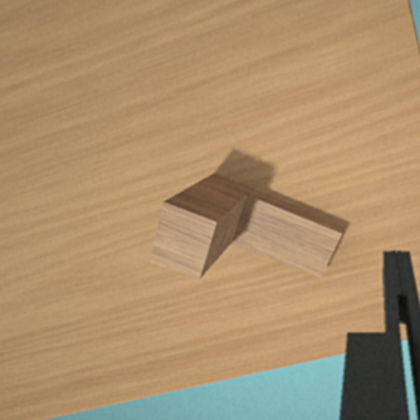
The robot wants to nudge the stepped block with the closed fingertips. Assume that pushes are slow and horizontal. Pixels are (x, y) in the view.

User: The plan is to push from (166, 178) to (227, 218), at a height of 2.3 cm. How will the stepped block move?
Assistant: It slides along with almost no turn.
